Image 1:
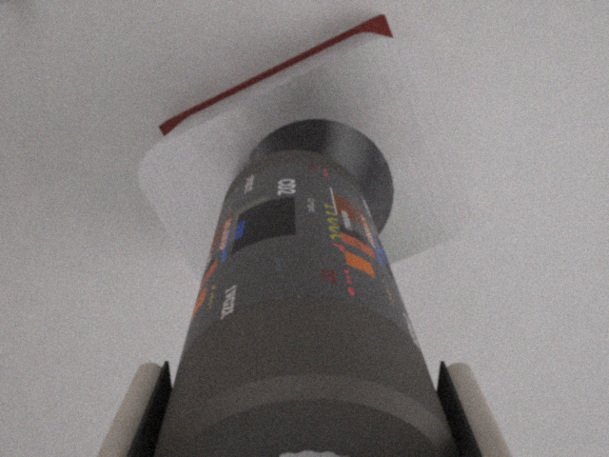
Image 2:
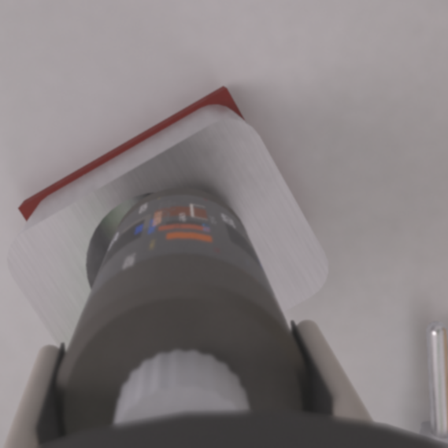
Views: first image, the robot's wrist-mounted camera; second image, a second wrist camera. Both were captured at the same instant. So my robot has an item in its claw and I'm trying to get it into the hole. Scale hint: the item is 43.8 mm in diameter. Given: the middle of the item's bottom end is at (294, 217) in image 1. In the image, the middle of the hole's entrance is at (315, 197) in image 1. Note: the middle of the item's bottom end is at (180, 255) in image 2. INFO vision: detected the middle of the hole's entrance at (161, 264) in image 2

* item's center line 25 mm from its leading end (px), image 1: (296, 258)
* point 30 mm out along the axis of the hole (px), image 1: (318, 236)
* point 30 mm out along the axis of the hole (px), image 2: (162, 302)
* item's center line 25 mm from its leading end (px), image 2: (181, 280)
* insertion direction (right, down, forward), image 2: [-0.04, -0.16, 0.99]
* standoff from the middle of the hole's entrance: 5.4 mm
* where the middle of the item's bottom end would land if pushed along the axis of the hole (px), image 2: (180, 249)
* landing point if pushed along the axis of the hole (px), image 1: (294, 210)
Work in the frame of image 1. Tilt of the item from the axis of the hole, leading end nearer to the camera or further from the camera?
nearer
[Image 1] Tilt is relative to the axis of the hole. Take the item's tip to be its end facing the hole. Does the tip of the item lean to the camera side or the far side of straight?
It leans to the camera side, by 3°.
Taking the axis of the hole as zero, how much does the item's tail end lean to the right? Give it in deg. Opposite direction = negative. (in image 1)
2
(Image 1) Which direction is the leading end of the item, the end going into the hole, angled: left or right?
left
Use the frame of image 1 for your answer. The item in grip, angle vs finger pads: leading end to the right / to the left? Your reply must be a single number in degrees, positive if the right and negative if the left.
-2
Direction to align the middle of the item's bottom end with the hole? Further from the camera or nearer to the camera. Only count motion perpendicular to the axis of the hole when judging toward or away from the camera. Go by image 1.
nearer
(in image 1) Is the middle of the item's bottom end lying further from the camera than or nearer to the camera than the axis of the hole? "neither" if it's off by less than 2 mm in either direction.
further
